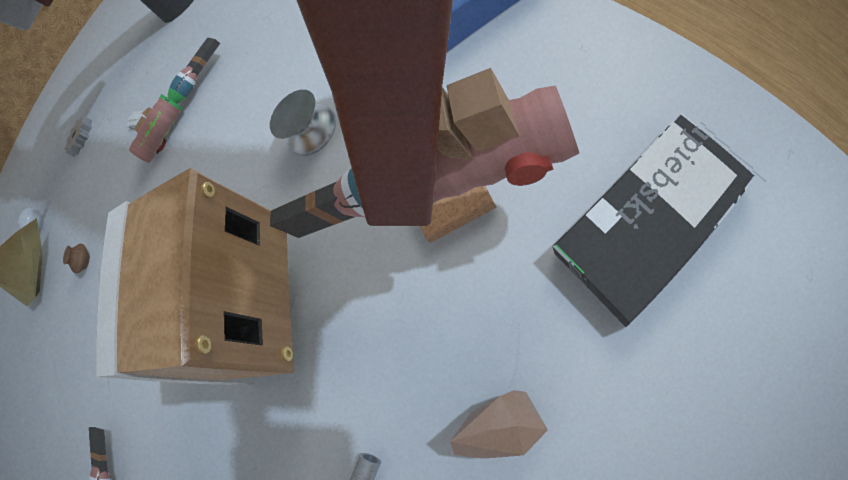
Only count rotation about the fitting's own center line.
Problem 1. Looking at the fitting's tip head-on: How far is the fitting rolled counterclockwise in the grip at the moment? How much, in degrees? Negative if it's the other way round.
-14

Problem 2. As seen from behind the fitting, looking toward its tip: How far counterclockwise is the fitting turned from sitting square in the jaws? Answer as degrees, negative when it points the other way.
14
